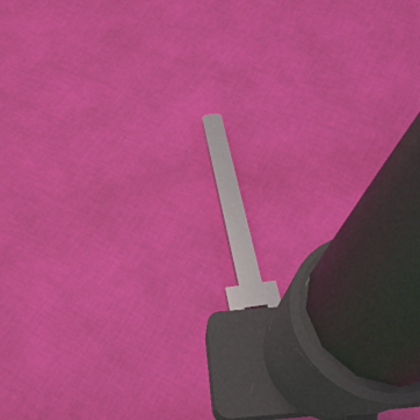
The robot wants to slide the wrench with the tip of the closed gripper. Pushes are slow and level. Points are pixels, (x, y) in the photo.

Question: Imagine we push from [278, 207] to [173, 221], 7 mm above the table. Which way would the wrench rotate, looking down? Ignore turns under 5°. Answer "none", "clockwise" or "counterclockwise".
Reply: counterclockwise
